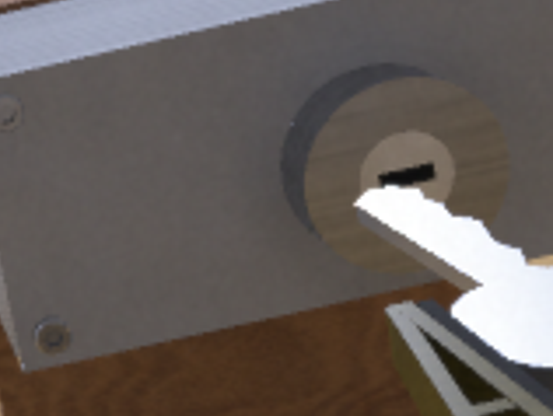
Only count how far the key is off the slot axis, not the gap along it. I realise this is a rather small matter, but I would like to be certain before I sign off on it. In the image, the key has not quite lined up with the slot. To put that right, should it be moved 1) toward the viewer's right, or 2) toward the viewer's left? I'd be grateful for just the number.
1
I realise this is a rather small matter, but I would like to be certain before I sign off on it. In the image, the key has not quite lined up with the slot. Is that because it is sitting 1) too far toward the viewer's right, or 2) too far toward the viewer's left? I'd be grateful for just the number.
2
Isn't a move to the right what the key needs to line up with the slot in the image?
Yes
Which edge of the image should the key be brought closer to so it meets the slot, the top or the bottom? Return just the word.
bottom
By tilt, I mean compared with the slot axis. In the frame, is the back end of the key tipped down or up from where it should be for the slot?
up
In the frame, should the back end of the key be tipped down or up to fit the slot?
down
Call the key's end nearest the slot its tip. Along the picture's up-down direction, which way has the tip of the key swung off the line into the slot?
Downward
